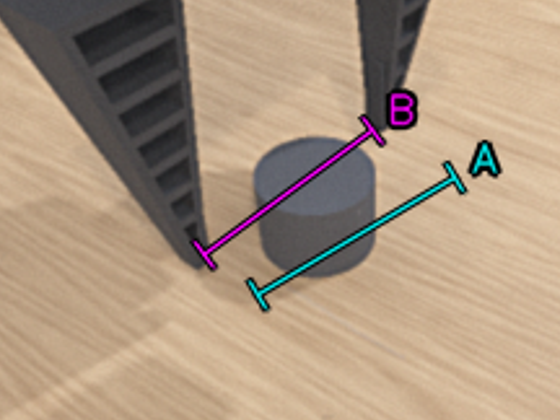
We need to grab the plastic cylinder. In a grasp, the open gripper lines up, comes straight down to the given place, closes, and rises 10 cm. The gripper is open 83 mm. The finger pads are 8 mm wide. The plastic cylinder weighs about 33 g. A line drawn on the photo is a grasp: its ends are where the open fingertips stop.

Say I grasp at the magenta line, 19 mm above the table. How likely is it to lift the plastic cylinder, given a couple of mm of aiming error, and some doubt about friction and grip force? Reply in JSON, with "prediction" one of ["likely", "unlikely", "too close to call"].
{"prediction": "likely"}
